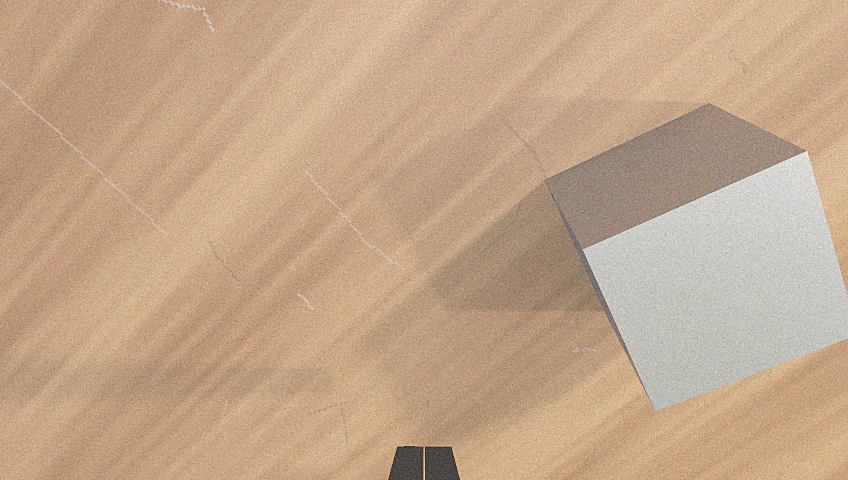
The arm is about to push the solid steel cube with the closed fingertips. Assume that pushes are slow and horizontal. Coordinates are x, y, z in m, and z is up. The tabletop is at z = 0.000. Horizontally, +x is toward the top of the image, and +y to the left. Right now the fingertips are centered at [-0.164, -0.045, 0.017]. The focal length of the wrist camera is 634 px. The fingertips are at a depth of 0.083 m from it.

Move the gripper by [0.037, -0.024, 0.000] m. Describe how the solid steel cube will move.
It slides, and turns clockwise by about 45° (seen from above).
